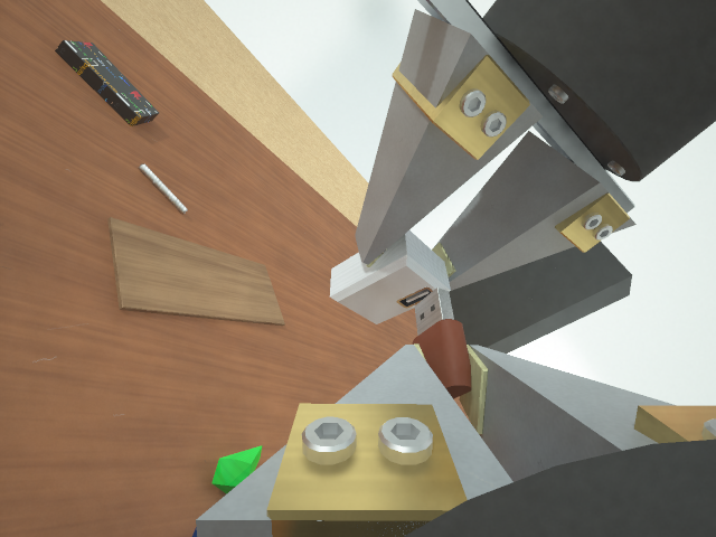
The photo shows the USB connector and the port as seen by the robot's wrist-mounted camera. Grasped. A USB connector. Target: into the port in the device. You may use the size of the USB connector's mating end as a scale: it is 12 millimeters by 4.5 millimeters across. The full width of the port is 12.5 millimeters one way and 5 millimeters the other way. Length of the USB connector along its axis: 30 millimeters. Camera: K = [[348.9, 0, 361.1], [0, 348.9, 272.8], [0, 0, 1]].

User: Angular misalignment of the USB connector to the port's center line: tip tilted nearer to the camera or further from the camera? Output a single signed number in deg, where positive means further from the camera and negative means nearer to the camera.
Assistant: 0

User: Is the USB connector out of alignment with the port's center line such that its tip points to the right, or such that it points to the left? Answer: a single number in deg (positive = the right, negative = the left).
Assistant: 0

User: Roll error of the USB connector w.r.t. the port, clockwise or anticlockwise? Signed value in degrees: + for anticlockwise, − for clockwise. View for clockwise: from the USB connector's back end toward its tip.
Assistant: 20

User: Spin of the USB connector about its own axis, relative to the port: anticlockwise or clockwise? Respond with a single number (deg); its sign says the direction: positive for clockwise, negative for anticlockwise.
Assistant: -20

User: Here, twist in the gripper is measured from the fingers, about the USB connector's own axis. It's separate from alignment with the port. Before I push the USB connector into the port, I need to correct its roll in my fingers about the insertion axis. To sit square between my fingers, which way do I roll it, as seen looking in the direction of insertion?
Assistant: Counterclockwise

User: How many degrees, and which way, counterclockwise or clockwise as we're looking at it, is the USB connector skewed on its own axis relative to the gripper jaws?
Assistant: 28 degrees clockwise

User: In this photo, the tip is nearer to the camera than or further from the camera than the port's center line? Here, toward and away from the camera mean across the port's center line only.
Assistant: Nearer

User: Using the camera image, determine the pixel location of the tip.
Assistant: x=431, y=298

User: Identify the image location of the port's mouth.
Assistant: x=416, y=297

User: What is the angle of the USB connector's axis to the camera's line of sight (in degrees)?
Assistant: 57

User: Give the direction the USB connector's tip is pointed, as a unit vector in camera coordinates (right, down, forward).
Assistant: [0.00, -0.78, 0.62]

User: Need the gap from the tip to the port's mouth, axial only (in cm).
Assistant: 1.19

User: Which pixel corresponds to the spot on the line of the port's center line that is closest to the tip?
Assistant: x=419, y=325

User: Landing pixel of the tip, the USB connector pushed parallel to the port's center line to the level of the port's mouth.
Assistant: x=426, y=269

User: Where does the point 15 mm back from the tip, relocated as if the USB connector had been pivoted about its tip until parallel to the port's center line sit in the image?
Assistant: x=437, y=342

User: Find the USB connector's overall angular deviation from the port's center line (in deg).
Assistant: 0
